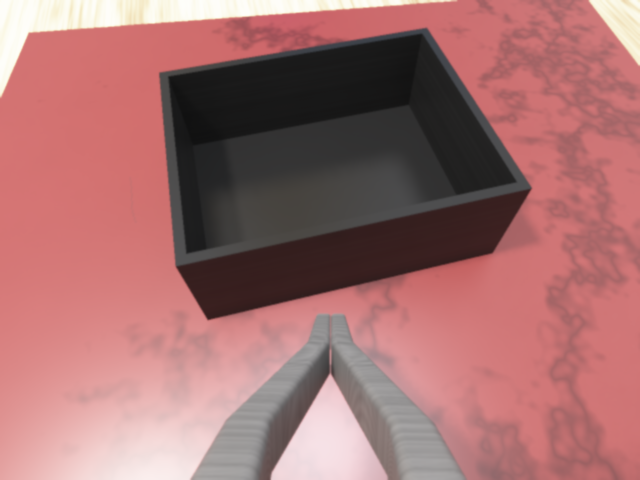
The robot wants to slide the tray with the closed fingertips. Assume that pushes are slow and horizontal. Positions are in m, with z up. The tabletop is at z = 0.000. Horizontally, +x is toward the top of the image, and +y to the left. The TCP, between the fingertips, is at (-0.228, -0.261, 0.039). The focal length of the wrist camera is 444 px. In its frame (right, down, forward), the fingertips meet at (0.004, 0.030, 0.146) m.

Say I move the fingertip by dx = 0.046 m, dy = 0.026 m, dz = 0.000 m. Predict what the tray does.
It slides, and turns clockwise by about 15° (seen from above).

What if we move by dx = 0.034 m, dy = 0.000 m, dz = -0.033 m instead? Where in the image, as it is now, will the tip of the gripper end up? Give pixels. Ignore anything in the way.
(329, 284)

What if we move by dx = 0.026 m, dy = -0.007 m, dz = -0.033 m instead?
(346, 300)

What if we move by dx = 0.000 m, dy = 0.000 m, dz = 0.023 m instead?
(331, 300)
